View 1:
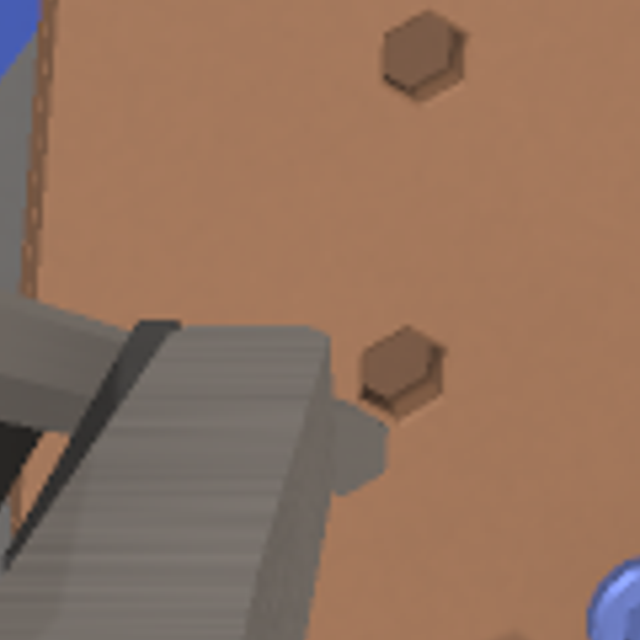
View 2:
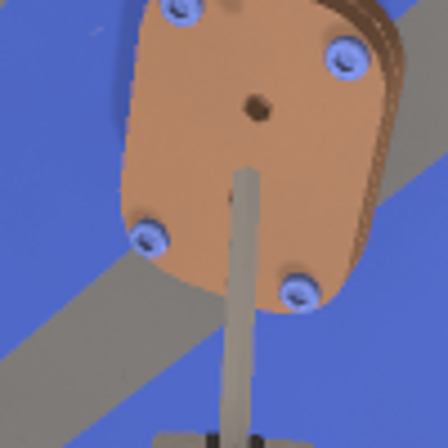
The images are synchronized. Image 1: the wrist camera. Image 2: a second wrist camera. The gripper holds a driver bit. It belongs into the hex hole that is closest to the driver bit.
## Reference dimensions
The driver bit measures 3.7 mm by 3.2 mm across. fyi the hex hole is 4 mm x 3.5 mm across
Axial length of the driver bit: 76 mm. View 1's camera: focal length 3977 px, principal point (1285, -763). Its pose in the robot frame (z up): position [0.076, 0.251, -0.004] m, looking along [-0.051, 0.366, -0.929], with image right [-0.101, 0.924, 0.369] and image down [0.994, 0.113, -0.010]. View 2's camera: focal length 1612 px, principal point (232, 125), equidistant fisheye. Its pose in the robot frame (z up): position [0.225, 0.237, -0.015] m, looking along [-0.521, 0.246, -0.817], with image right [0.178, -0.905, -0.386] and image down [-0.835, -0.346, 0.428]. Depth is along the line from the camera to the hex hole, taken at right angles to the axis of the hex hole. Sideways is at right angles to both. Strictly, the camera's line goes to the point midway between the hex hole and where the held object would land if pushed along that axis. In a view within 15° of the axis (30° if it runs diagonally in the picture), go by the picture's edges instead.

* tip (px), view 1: (348, 449)
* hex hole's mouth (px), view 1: (404, 376)
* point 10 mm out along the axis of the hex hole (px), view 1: (443, 436)
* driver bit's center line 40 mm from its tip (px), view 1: (67, 373)
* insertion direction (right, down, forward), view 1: [-0.37, 0.01, 0.93]
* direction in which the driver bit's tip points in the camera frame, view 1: [0.00, 0.35, 0.94]
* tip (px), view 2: (246, 175)
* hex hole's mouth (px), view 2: (256, 108)
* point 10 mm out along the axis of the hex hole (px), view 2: (225, 142)
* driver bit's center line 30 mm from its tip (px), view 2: (236, 391)
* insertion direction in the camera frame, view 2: [0.39, -0.43, 0.82]
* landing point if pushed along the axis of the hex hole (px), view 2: (289, 124)
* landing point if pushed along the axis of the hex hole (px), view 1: (300, 362)
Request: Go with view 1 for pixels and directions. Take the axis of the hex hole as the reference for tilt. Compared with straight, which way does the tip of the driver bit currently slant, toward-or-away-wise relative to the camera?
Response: Away from the camera
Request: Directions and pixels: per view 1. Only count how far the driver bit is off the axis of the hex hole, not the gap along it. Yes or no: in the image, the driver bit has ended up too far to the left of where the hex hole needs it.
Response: Yes
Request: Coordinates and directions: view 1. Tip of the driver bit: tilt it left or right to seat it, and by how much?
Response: Left by 8°
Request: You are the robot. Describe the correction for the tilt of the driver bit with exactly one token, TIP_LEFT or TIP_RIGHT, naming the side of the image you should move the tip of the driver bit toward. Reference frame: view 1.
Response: TIP_LEFT
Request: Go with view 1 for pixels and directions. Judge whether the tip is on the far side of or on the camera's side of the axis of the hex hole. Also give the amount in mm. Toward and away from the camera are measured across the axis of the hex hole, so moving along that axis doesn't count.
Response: camera's side, 3.1 mm
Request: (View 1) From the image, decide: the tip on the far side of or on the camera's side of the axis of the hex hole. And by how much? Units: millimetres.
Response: camera's side, 3.1 mm
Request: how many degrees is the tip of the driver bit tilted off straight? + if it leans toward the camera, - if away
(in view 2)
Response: +8°
